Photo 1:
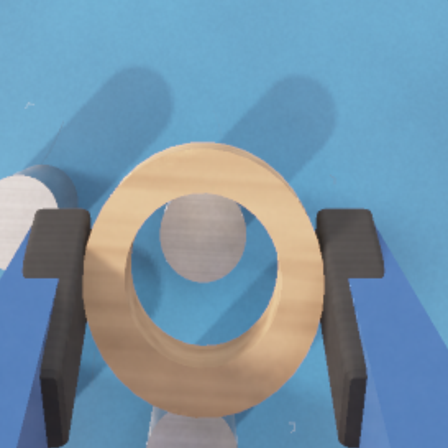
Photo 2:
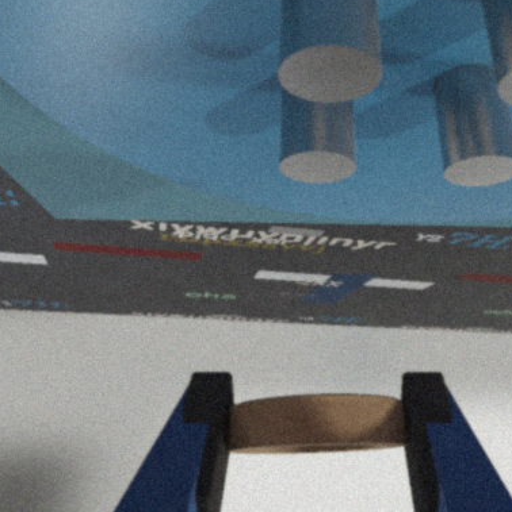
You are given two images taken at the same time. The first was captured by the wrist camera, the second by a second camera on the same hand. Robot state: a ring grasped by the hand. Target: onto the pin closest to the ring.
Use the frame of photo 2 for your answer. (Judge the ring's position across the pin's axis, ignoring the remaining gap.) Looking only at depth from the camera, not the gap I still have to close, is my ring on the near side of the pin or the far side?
It's on the far side.
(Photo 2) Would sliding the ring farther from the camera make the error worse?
Yes
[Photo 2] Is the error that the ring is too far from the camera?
Yes
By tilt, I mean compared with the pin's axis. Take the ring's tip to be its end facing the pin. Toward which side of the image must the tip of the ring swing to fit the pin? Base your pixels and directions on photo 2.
Right
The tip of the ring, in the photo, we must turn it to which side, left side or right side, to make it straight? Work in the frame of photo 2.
right
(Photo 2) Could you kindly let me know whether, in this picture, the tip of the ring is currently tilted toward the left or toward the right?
The tip is tilted toward the left.
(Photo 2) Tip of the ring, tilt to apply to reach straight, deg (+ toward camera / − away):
4°
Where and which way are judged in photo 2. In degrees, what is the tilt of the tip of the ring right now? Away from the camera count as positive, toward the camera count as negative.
+4°
